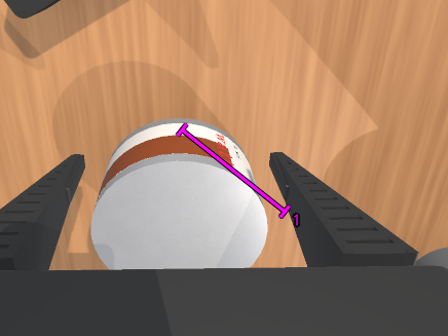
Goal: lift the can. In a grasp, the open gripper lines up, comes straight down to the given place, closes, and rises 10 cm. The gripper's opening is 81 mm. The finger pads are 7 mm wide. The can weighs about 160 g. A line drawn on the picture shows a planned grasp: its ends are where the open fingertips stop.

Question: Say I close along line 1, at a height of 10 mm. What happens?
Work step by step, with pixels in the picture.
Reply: Open fingertips: (182, 129) and (284, 211)
Way in: a finger hits the can at (180, 160).
Answer: A finger hits the can on the way in.
